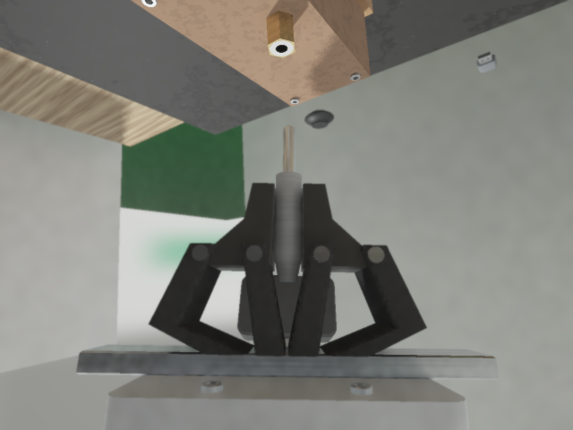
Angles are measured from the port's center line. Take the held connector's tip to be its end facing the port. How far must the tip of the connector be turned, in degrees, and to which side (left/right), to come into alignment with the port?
4 degrees, left

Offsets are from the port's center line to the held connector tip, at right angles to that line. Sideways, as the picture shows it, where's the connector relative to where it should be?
Too far right

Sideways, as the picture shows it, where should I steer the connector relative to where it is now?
Further left

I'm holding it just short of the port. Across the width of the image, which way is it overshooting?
To the right.

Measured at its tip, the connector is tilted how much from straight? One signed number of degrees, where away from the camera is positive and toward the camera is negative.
+6°

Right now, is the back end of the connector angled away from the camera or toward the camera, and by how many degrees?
Toward the camera, 6 degrees
